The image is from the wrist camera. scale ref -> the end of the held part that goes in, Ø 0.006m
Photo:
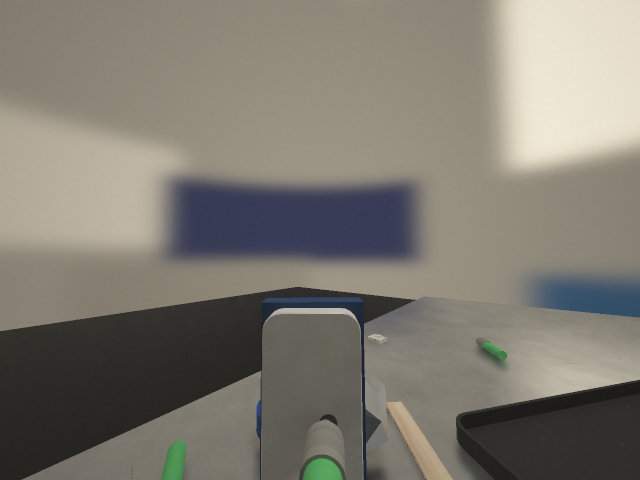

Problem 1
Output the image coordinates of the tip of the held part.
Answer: (325, 428)
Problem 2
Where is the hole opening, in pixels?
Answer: (328, 423)
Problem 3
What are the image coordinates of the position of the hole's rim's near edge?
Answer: (328, 414)
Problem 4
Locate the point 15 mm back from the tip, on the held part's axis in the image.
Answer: (323, 459)
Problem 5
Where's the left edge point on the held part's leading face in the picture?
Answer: (317, 427)
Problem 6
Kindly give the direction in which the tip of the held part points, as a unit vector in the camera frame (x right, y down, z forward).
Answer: [0.06, 0.14, 0.99]
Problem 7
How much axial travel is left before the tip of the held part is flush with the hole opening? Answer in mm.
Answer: 2 mm
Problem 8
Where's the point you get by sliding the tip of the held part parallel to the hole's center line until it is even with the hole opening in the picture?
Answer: (325, 424)
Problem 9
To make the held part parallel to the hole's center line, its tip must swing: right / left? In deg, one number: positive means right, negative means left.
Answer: -2
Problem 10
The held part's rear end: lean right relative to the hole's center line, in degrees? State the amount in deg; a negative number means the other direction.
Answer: -2
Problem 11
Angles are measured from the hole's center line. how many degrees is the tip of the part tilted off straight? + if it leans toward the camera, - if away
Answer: -5°
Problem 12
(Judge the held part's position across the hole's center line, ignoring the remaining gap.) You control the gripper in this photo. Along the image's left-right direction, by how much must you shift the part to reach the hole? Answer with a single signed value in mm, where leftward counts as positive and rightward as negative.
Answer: -1 mm
